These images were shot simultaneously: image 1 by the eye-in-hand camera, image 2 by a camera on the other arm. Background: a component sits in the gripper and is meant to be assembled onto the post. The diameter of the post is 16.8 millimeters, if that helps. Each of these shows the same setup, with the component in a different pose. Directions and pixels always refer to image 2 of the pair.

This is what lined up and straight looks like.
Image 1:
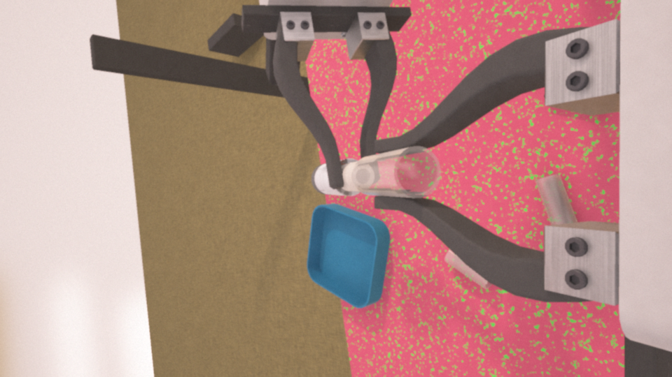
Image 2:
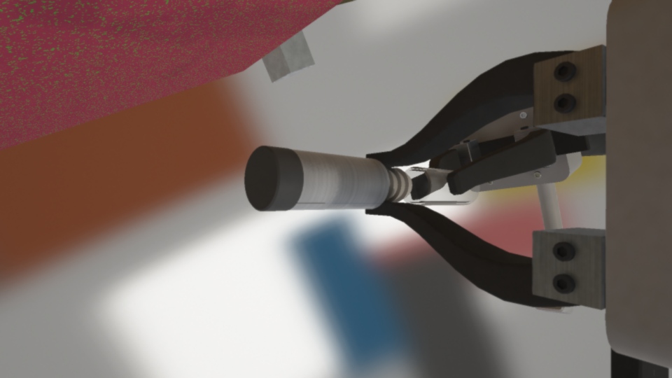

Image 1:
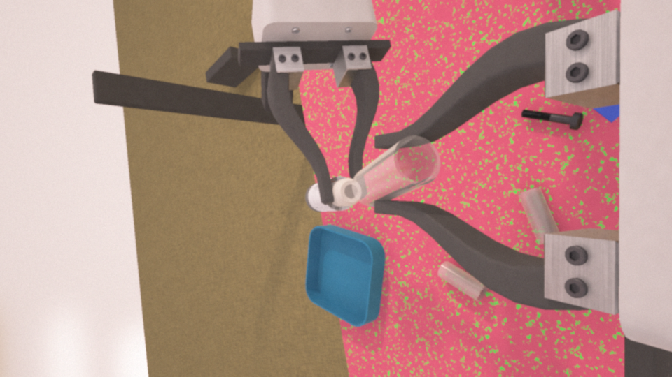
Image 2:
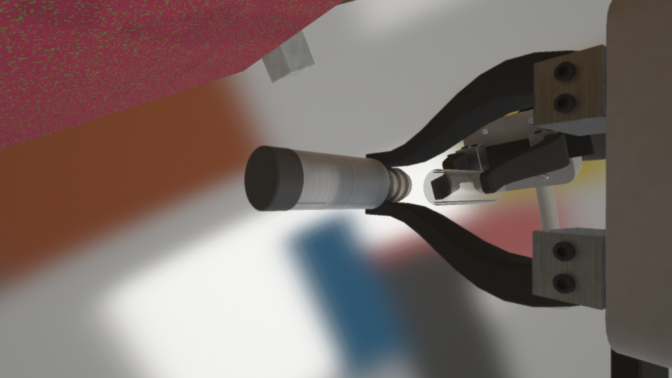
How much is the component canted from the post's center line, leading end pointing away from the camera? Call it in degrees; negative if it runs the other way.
8
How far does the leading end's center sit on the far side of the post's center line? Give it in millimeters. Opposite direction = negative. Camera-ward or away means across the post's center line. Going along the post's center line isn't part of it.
-0.1

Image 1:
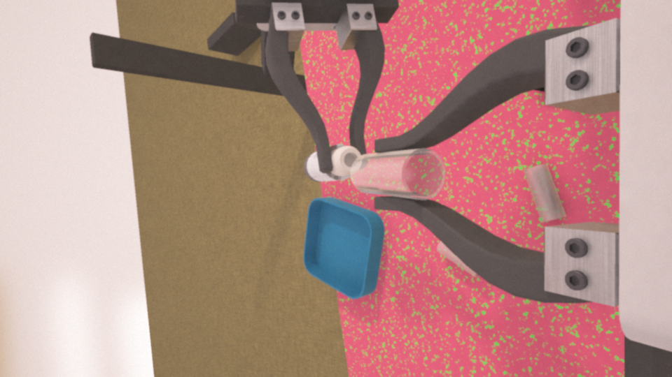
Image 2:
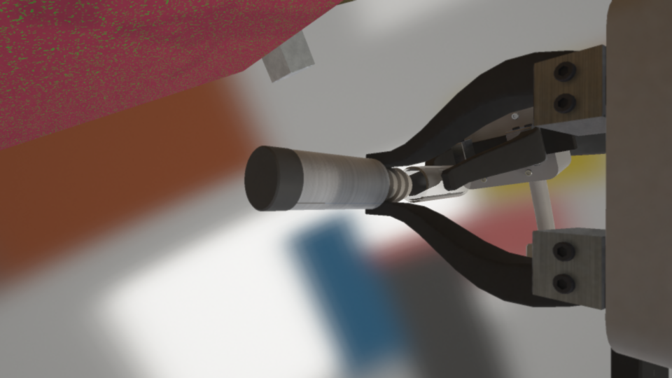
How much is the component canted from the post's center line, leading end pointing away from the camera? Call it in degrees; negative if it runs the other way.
-3
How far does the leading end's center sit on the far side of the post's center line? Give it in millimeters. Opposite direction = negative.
8.5

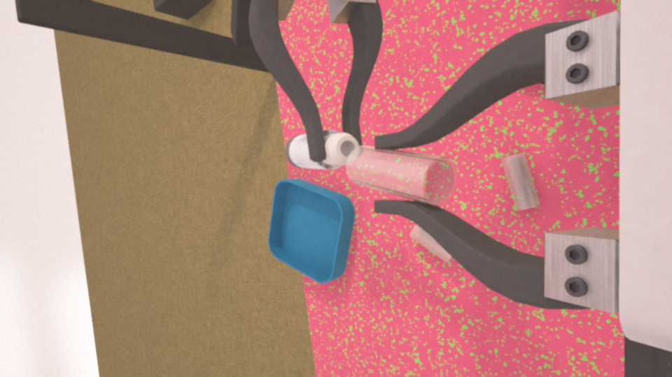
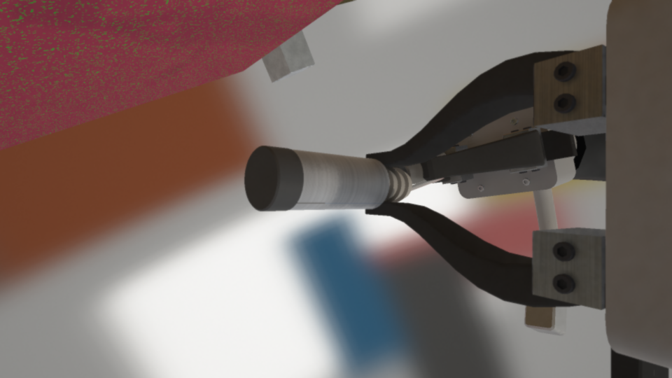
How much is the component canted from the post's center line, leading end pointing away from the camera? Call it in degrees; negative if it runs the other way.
-9
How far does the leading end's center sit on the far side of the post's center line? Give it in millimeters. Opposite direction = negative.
9.0

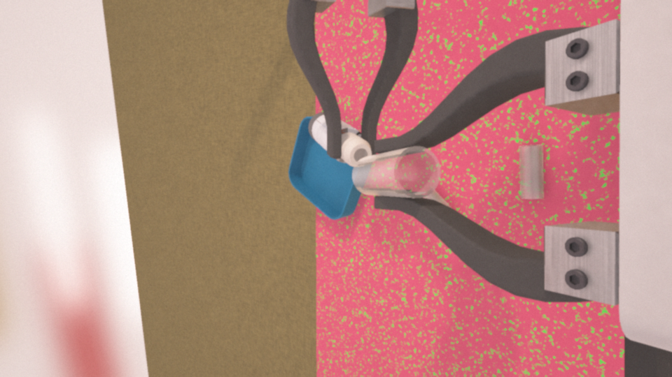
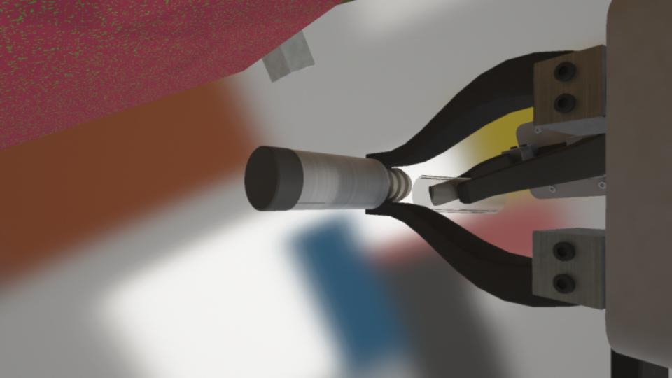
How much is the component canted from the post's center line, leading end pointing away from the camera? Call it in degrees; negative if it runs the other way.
20
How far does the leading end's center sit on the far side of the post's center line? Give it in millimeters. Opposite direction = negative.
3.8

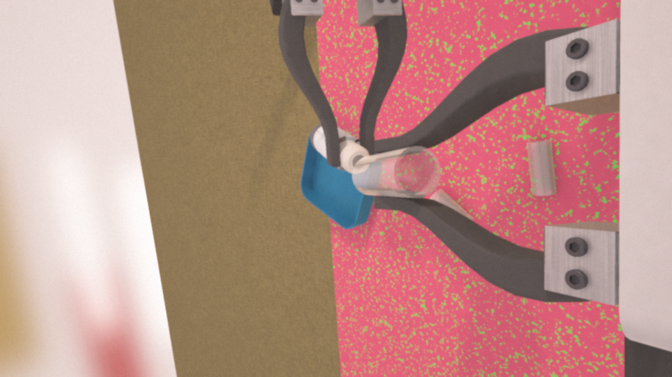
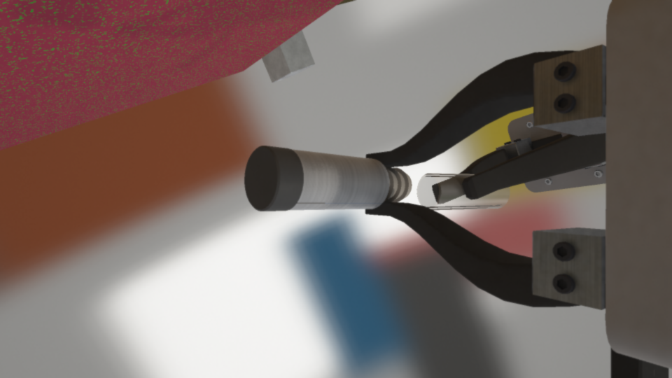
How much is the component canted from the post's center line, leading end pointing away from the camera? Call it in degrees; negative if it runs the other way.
17
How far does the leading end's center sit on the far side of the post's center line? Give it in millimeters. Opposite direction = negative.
0.7
